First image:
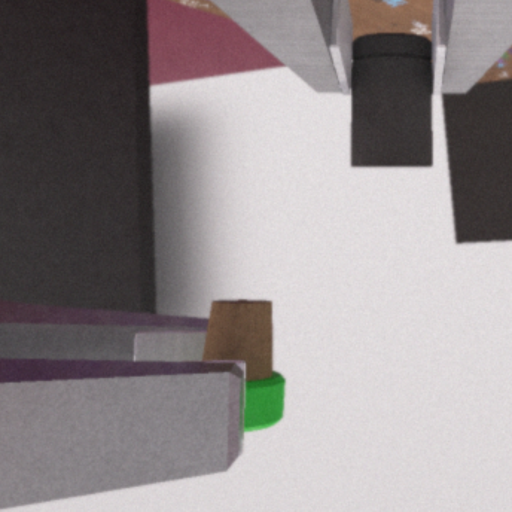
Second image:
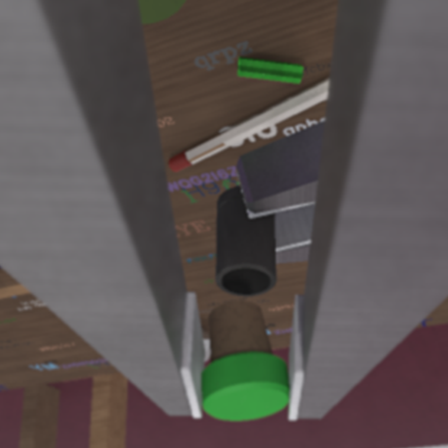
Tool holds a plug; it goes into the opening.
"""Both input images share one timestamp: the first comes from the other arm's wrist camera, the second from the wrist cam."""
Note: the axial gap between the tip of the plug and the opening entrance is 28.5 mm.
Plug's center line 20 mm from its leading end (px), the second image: (246, 391)

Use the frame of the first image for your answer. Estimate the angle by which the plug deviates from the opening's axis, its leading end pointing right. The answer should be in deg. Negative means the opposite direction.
+2
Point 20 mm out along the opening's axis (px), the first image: (391, 260)
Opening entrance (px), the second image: (246, 281)
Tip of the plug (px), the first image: (242, 301)
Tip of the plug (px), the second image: (235, 314)
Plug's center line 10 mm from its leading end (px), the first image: (238, 351)
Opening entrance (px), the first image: (391, 167)
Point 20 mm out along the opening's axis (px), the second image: (246, 341)

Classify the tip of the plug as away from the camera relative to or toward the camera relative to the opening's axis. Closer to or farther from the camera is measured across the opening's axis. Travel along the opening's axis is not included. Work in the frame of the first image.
Away
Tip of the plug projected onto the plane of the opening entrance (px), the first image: (247, 167)
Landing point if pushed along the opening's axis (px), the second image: (235, 215)

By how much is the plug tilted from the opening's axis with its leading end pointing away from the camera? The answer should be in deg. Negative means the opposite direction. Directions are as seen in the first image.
+7

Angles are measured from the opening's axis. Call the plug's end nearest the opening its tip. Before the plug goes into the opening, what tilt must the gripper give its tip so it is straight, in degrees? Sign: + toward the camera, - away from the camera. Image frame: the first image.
+7°

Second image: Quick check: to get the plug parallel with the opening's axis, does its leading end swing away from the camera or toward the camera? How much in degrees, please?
Toward, 1 degree
